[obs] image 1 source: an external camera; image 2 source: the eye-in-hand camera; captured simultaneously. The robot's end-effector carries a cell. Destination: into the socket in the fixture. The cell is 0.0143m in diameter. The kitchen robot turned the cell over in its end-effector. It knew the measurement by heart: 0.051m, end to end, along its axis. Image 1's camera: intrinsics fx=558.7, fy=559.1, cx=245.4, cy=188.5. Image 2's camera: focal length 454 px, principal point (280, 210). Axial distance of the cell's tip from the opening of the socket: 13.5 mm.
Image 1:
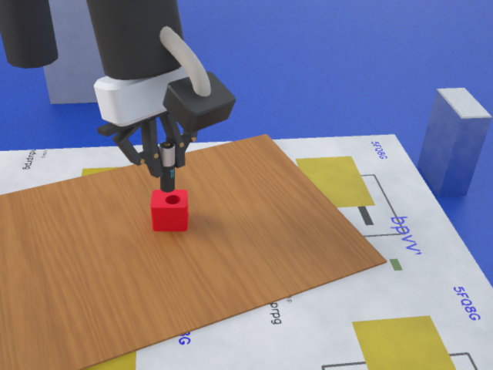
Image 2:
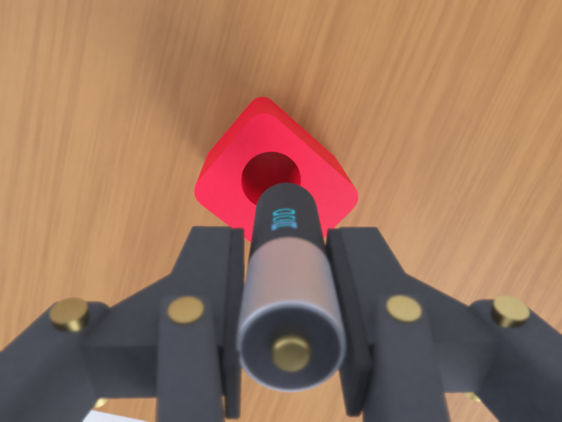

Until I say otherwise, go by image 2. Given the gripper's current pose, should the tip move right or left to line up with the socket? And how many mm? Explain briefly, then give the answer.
Tip at (286, 211), socket at (271, 181)
Gap along the axis ≈ 13.5 mm
Pushed straight in, it lands at (283, 192)
Its miss has a component of 10.2 px right
Scale that way ≈ 3.88 px/mm
Offset = 10.2 / 3.88 = 2.6 mm
Answer: Left, 2.6 mm
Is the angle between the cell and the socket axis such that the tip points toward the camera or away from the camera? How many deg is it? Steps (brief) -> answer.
Tip at (286, 211)
50 mm back along its center line: (291, 350)
If it were straight, that would be at (311, 353)
The difference has a component of 5.2 px toward the camera
At about 6.31 px/mm, that's 5.2 / 6.31 = 0.8 mm
Its tail end leans asin(0.8 / 50) = 1° that way, so its tip points away from the camera
Answer: Away, 1 degree
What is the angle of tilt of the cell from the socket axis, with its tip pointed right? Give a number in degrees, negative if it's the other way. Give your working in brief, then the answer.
Tip at (286, 211)
50 mm back along its center line: (291, 350)
If it were straight, that would be at (311, 353)
The difference has a component of 19.6 px left
At about 7.73 px/mm, that's 19.6 / 7.73 = 2.5 mm
Its tail end leans asin(2.5 / 50) = 3° that way, so its tip points right
Answer: 3
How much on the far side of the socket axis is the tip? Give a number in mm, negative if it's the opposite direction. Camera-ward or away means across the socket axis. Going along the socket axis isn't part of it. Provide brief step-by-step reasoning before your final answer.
Image 2: tip at (286, 211), socket at (271, 181)
Image 1: tip at (167, 188), socket at (172, 199)
Let g be the gap along the axis, d the offset away from image 2's camera, and s the offset to the right in image 2
s ≈ 2.6 mm
In image 2 it looks 7.4 mm out along the axis: 0.3 g + 0.95 d - 0.04 s = 7.4
In image 1 it looks 11.1 mm out along the axis: 0.79 g + 0.45 d - 0.42 s = 11.1
Solving: g = 13.3 mm, d = 3.7 mm
Answer: 3.7
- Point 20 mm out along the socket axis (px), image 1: (171, 183)
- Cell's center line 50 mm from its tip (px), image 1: (167, 144)
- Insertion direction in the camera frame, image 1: [-0.03, 0.80, 0.60]
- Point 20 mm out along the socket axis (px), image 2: (274, 209)
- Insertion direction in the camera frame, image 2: [-0.05, -0.36, 0.93]
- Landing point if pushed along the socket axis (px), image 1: (168, 199)
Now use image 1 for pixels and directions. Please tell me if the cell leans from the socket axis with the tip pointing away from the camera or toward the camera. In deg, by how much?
Toward, 1 degree
